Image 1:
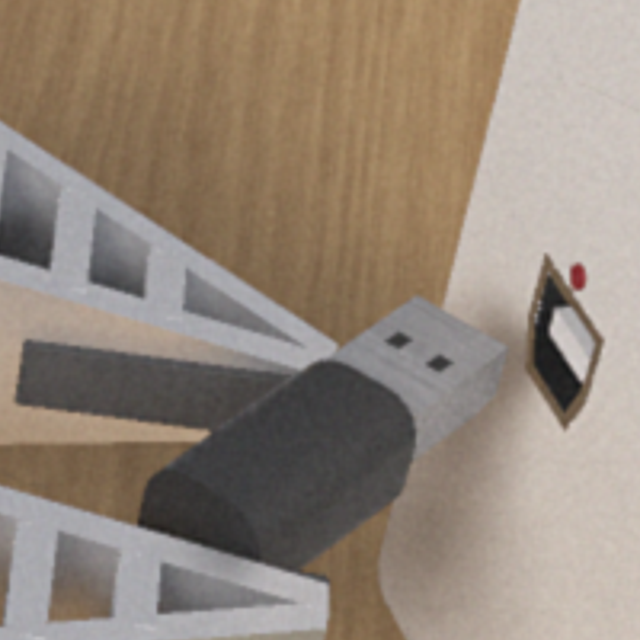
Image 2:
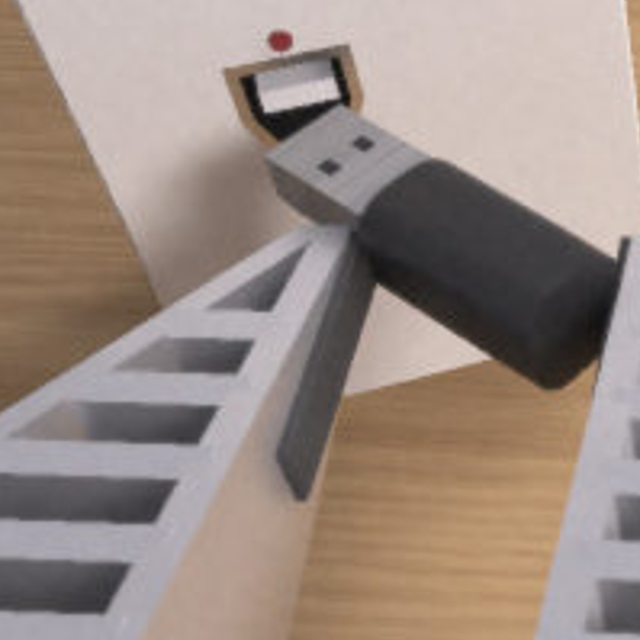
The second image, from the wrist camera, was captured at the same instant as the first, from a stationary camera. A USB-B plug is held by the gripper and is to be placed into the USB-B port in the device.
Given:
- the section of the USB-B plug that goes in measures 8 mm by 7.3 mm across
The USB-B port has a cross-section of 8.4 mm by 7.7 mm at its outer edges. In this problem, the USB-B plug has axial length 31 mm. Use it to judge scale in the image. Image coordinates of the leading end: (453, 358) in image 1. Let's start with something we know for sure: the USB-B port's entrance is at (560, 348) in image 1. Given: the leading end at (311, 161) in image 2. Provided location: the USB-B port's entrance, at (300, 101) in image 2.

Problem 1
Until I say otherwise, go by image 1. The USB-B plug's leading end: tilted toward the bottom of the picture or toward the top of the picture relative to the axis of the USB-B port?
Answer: up
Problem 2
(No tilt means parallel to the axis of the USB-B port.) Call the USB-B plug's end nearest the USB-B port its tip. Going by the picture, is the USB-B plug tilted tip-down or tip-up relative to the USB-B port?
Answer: tip-up
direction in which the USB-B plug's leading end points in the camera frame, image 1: [0.71, -0.44, 0.54]
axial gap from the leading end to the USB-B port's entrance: 8.3 mm
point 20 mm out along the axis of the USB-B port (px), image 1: (302, 375)
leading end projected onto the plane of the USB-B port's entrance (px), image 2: (299, 100)
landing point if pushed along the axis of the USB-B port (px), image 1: (559, 347)
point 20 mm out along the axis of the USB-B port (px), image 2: (330, 256)
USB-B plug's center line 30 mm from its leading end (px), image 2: (573, 320)
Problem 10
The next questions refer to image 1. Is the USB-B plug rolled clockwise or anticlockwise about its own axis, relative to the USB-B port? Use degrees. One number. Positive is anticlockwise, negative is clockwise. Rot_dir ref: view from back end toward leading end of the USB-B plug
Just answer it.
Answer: 0.0
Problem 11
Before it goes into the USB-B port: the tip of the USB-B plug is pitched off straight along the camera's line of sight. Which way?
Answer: Away from the lens
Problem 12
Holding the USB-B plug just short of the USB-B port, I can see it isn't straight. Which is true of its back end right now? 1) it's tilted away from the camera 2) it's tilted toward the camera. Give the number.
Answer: 2
